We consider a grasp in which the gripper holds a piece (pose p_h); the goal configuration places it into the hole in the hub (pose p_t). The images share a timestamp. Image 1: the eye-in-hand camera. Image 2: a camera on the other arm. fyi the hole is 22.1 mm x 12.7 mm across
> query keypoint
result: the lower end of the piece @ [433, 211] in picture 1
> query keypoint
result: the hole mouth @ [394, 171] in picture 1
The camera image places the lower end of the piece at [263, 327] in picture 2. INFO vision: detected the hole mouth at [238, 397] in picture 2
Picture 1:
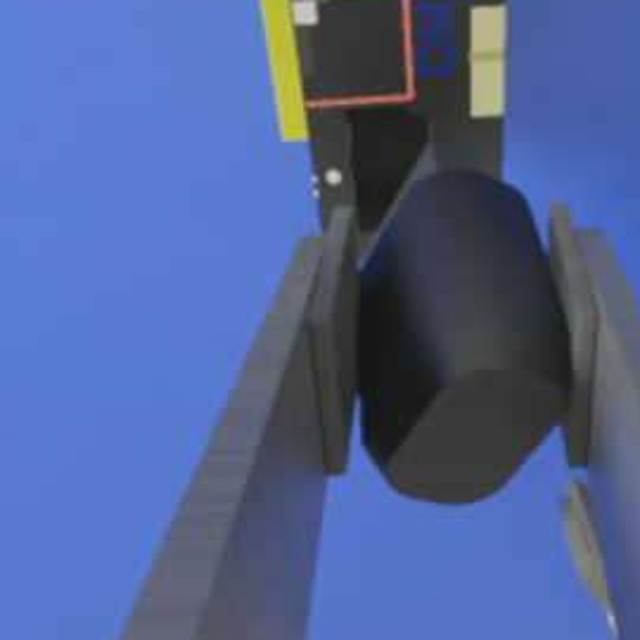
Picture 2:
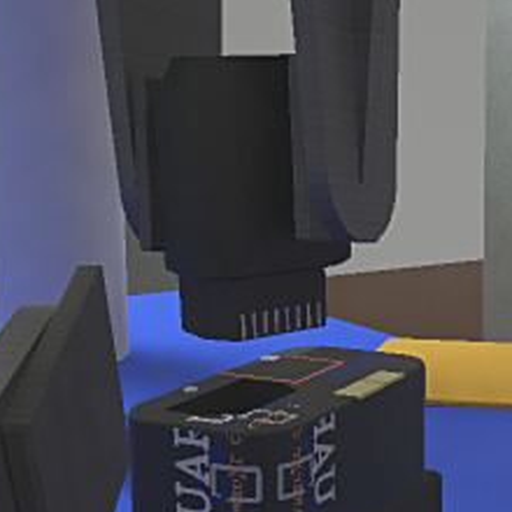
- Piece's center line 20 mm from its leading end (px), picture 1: [450, 306]
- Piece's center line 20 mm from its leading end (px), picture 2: [256, 197]
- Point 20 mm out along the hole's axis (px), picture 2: [235, 271]
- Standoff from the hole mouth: 12 mm
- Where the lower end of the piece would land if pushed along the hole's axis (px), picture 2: [264, 401]
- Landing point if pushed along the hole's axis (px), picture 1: [425, 169]
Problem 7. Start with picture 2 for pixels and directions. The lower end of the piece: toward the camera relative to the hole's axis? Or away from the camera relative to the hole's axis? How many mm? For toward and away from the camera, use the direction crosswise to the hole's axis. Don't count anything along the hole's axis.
3 mm toward
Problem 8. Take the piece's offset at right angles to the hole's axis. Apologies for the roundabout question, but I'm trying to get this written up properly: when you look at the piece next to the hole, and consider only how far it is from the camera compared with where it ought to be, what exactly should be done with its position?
Move it farther from the camera
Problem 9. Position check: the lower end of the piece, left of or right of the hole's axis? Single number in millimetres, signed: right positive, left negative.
4
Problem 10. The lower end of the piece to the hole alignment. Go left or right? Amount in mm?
4 mm left
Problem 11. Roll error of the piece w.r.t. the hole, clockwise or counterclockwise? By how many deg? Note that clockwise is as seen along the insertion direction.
29 degrees clockwise
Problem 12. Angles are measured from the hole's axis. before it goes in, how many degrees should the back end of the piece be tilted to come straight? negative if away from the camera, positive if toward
-2°
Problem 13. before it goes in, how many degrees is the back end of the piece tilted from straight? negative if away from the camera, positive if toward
+2°
